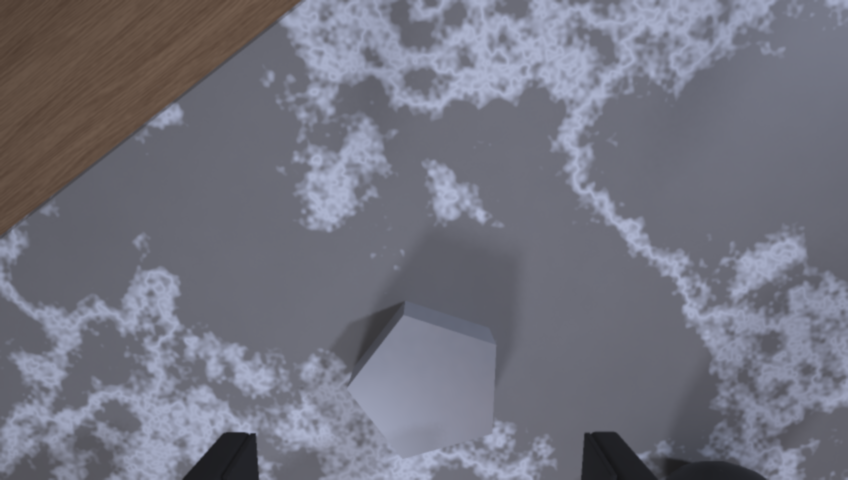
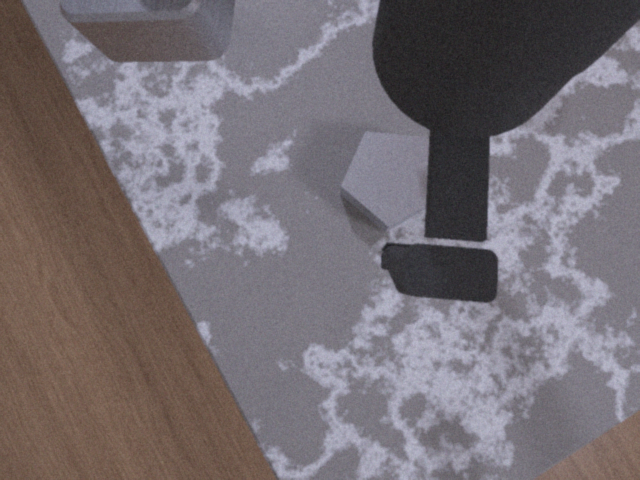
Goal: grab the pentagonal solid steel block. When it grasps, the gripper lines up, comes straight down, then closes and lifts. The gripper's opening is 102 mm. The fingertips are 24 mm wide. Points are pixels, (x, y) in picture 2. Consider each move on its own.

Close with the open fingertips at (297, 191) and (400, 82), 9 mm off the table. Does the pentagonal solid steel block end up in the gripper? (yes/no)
no

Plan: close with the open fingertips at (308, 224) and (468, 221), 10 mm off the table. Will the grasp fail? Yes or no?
Yes

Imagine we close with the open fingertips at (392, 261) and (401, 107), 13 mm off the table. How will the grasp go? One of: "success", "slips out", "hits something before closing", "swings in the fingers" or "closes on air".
success

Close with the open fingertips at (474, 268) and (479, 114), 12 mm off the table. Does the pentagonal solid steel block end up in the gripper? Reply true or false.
false

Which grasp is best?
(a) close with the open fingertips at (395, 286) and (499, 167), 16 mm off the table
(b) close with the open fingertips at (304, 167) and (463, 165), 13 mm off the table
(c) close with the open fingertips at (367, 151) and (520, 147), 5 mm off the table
(b)
